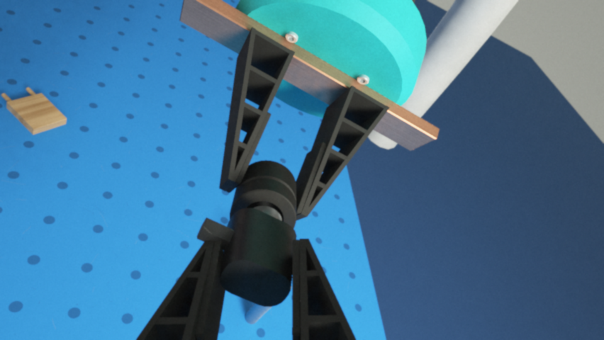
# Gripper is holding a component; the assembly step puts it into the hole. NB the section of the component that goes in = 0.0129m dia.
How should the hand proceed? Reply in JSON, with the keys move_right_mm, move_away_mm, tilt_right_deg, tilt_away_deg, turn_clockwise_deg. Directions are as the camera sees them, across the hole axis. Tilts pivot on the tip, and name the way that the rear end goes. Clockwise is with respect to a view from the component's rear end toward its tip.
{"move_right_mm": -0.3, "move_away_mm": 0.2, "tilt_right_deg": 0, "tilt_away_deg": 0, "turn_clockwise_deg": 0}

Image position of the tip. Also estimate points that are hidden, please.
(263,221)

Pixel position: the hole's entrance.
(262,218)

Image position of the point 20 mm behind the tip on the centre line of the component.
(258,259)

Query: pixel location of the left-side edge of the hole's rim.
(242,216)

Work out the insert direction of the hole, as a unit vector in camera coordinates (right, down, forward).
[-0.01, -0.46, 0.89]

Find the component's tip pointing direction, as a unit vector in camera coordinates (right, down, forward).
[-0.01, -0.46, 0.89]

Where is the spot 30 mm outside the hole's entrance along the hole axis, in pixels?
(255,279)

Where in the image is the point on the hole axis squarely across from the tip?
(262,221)

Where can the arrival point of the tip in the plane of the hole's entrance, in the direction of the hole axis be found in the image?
(263,218)

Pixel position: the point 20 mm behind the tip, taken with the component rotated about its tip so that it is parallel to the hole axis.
(258,259)
